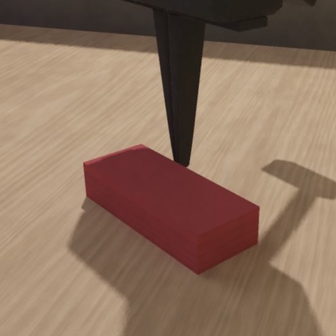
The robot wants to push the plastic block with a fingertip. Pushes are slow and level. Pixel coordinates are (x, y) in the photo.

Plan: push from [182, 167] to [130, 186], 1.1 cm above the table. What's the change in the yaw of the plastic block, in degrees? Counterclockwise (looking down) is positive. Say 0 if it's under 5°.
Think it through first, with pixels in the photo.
In the photo, it goes mostly left.
The center of mass is at [165, 200].
The push's line passes above the center of mass.
Pushing left, above the center of mass, turns it counterclockwise.
Answer: 25
